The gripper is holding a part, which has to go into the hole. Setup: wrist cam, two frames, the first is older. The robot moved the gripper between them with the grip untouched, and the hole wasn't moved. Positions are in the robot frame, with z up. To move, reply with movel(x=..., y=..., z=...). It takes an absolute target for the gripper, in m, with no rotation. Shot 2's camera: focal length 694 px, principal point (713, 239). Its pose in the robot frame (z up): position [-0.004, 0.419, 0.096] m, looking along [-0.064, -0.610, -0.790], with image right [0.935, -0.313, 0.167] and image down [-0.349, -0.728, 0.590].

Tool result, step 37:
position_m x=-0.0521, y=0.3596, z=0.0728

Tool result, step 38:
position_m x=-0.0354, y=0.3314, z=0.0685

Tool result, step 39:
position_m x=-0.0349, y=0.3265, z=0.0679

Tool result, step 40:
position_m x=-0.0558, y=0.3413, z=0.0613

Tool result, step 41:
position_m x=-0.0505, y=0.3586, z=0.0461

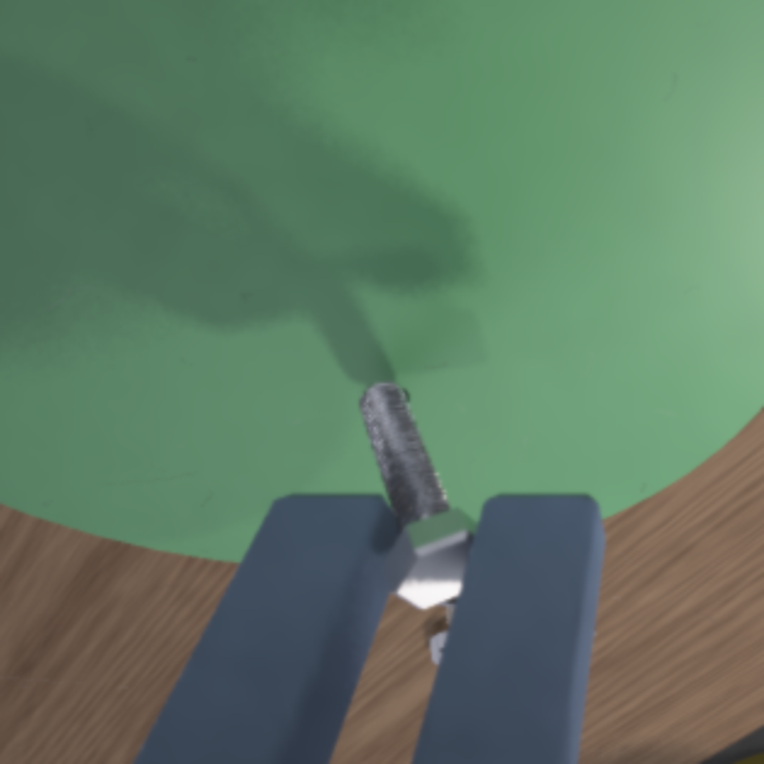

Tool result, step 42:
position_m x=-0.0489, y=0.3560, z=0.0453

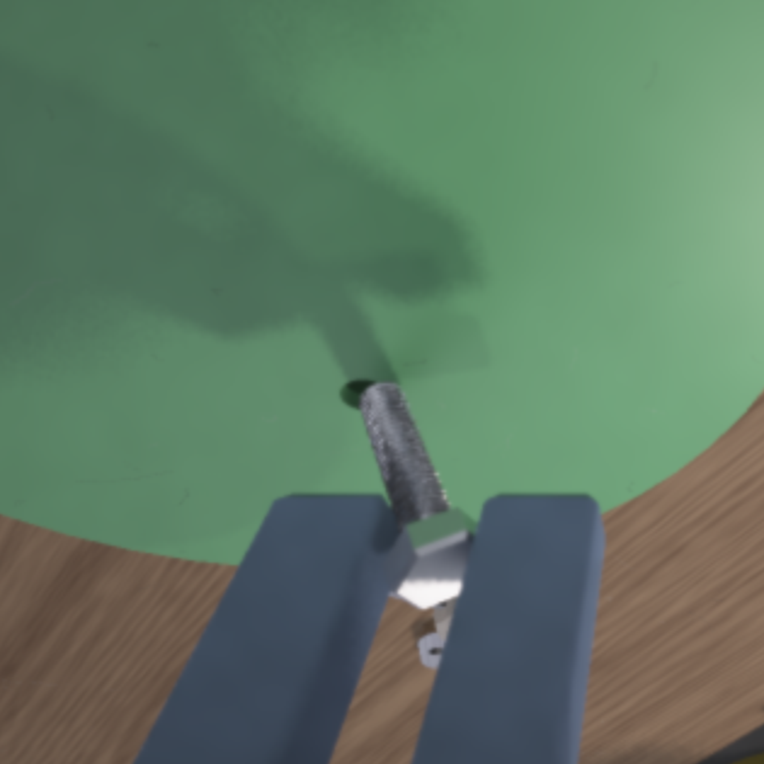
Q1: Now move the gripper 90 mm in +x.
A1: movel(x=0.0411, y=0.3560, z=0.0453)
